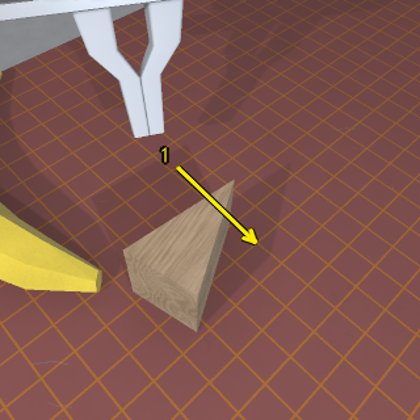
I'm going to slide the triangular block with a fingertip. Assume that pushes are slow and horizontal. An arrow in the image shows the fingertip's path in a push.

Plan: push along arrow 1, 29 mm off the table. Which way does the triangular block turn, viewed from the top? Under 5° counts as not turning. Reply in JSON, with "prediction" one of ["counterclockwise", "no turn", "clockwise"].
{"prediction": "clockwise"}
